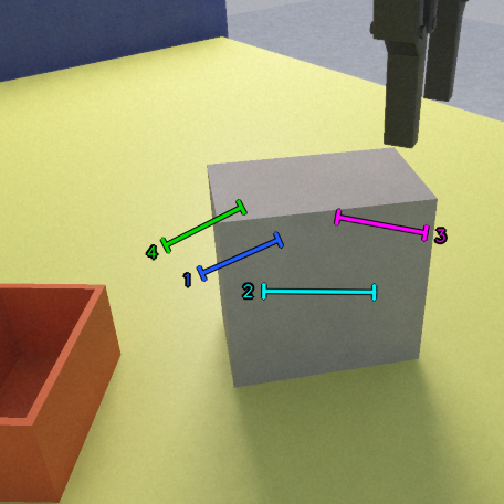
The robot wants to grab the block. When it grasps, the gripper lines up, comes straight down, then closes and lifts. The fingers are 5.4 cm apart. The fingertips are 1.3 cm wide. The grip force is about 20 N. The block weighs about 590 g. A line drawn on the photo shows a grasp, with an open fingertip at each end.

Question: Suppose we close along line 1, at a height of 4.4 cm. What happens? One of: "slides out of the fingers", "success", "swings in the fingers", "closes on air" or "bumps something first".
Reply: slides out of the fingers
